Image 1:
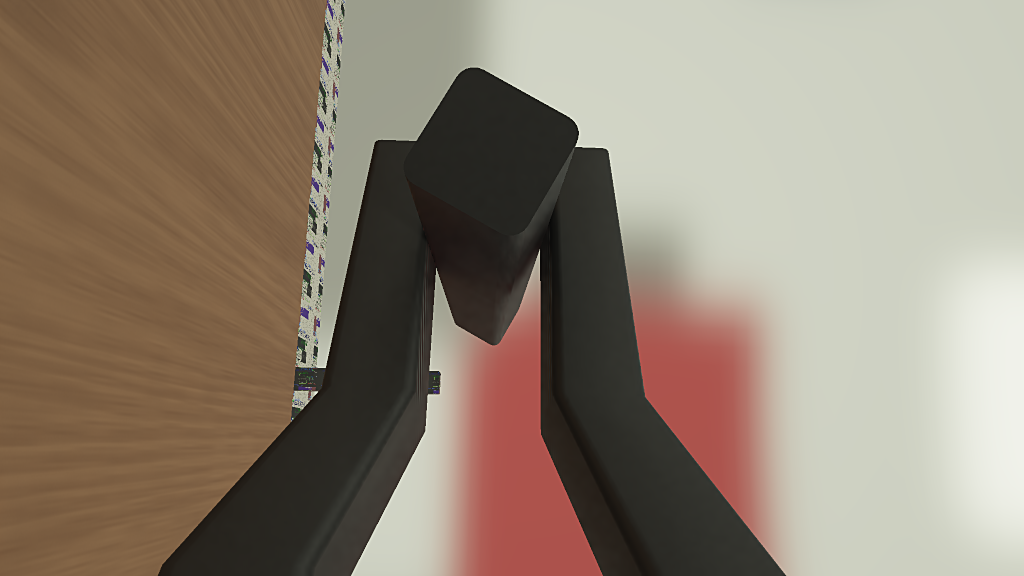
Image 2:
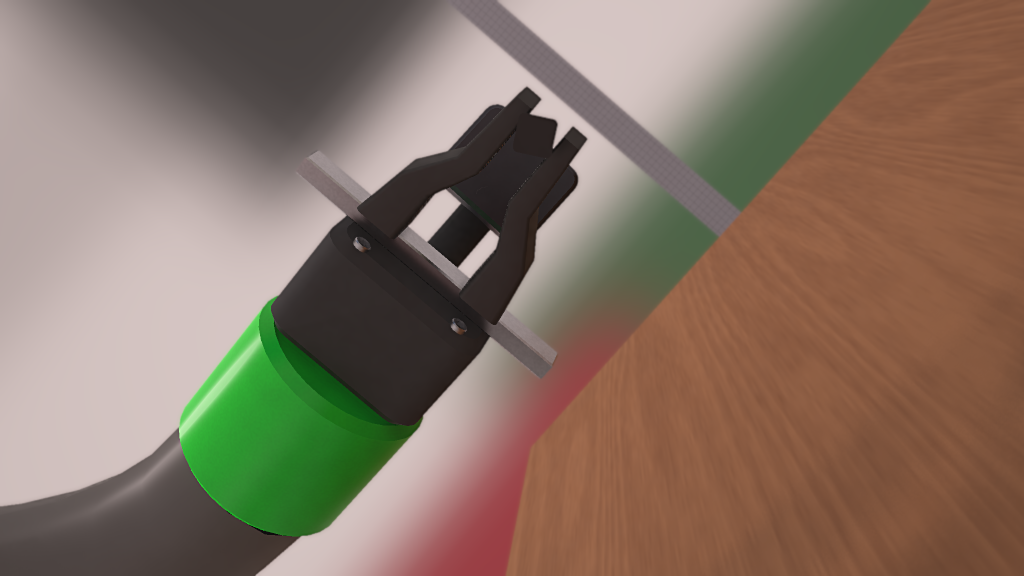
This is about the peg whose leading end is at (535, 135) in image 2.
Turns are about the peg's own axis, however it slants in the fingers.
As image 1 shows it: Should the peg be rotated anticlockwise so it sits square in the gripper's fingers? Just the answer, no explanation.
Yes
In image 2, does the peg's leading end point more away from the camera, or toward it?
Toward
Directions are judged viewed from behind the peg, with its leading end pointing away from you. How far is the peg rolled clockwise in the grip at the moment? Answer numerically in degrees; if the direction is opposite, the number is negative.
28
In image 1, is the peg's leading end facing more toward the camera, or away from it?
Away
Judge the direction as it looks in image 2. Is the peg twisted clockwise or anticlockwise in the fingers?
Anticlockwise
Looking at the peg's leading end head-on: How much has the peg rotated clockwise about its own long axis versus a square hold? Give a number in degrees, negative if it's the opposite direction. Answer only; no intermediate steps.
-28
